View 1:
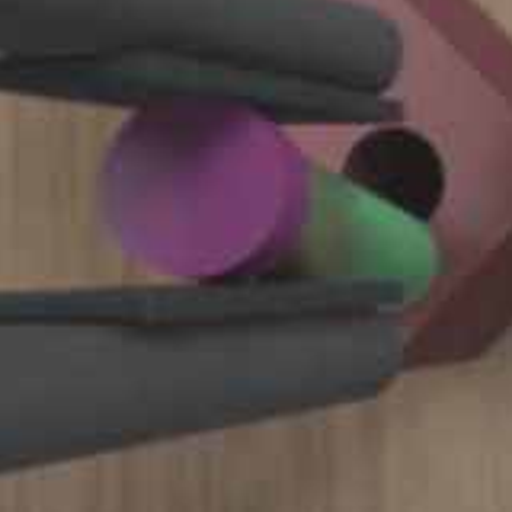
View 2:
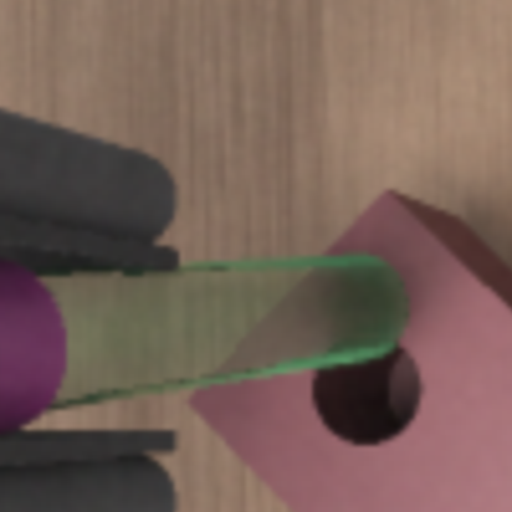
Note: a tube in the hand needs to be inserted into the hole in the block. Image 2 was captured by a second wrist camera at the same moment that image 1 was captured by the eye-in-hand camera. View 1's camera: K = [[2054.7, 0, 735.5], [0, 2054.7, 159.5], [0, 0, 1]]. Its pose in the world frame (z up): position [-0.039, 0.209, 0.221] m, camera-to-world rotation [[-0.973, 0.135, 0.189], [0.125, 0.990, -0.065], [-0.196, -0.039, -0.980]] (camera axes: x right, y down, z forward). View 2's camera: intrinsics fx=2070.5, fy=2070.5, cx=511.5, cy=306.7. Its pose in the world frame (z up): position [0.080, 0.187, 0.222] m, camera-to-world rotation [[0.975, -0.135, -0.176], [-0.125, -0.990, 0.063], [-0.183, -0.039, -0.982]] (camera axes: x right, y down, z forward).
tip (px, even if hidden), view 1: (387, 261)
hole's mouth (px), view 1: (392, 180)
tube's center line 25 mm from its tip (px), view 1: (332, 239)
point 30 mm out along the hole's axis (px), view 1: (262, 170)
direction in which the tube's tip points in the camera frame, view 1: [0.02, 0.12, 0.99]
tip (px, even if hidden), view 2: (365, 306)
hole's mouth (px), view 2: (366, 389)
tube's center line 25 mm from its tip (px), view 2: (237, 319)
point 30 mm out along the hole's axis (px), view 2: (272, 389)
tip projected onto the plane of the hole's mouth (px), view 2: (367, 306)
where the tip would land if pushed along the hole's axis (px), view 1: (391, 261)
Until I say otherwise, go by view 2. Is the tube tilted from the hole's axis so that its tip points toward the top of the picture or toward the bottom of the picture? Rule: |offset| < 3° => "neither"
up
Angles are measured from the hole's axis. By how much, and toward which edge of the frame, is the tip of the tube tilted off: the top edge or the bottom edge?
5° toward the top edge
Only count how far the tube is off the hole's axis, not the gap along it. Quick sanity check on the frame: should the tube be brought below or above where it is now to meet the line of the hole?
Below
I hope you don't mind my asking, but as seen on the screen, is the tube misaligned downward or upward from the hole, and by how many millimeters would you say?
Upward, 8 mm
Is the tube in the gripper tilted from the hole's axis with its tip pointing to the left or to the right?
right
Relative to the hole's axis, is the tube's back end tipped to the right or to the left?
left
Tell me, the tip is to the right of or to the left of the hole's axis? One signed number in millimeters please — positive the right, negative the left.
0
